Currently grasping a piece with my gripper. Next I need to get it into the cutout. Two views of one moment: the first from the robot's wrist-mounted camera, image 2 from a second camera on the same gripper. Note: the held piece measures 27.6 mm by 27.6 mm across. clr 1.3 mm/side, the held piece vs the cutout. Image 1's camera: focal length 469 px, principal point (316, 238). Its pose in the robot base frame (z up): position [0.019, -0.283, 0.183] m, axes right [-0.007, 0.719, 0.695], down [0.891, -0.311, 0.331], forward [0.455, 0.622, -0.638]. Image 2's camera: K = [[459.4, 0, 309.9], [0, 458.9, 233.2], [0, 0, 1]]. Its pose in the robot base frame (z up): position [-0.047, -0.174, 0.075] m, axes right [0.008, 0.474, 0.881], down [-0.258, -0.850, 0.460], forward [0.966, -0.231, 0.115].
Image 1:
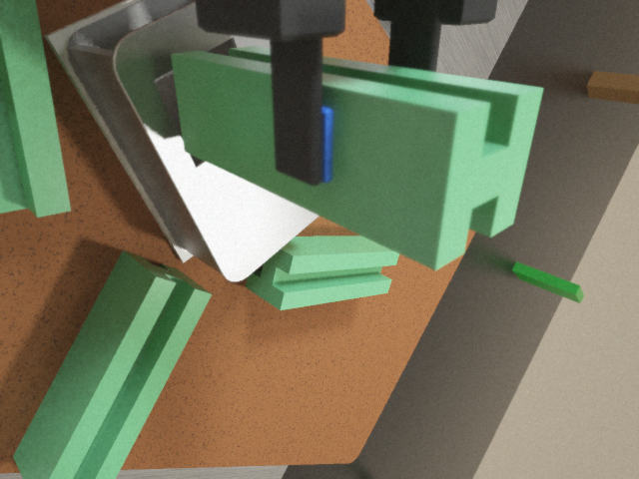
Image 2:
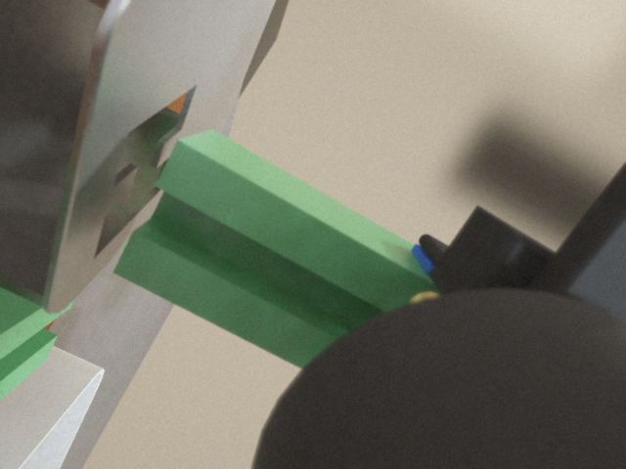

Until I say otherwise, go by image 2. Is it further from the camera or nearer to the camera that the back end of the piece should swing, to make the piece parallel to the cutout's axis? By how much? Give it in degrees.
nearer, 1.2°
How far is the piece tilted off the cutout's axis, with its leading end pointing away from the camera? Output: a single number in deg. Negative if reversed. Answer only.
-1.2
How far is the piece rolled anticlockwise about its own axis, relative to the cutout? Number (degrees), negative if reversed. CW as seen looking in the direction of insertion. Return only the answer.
-18.6
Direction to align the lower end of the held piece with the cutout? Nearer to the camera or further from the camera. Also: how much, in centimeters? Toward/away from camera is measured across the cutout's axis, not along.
further, 0.23 cm
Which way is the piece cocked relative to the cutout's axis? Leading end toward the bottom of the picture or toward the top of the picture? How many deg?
up, 1.6°
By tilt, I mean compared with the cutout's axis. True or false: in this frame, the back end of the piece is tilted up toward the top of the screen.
False
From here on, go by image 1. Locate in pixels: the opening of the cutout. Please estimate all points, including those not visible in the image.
(214, 104)
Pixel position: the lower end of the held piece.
(219, 98)
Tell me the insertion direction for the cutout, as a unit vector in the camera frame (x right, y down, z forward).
[-0.70, -0.33, 0.64]
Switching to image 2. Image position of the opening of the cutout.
(147, 167)
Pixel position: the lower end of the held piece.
(167, 193)
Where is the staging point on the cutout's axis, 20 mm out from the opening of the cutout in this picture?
(234, 212)
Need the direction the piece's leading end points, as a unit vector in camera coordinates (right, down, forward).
[-0.86, -0.48, -0.14]
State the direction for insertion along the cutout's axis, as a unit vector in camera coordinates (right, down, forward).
[-0.88, -0.46, -0.12]
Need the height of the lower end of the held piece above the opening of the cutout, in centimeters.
0.64 cm
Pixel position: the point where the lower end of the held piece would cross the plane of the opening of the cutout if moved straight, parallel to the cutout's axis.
(138, 178)
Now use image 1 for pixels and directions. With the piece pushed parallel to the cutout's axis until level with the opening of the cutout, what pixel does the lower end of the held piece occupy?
(207, 95)
